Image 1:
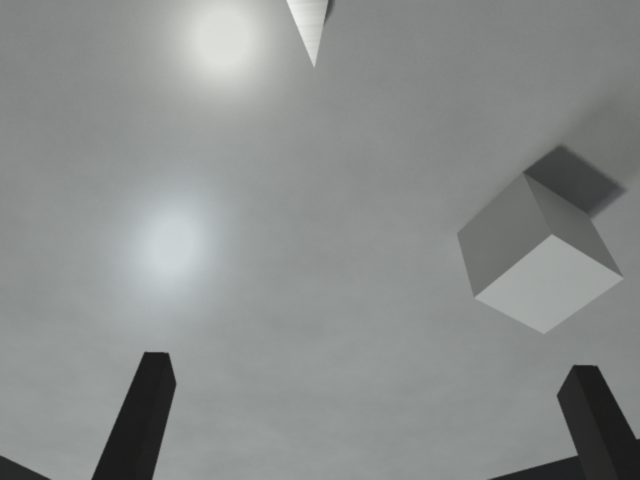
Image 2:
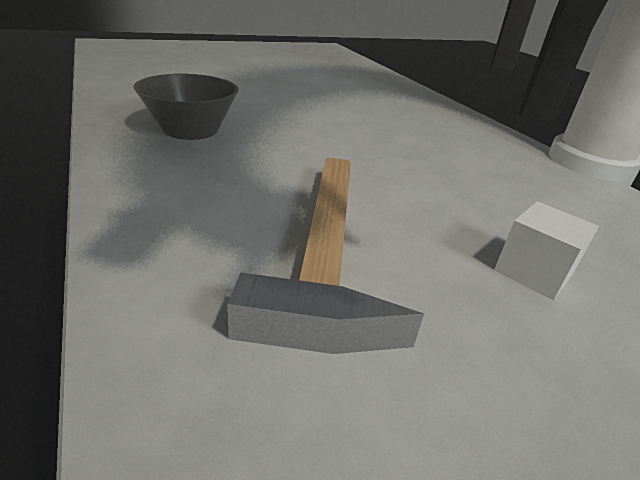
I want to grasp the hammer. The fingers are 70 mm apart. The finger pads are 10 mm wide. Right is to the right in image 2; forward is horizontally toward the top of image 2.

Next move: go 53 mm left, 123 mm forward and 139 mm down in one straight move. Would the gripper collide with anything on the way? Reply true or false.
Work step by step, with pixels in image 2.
Path of the gripper's tip: (515, 87) to (331, 217)
Height above the table: 135 mm to -3 mm
After 163 mm, a finger hits the hammer at (347, 184).
Answer: true
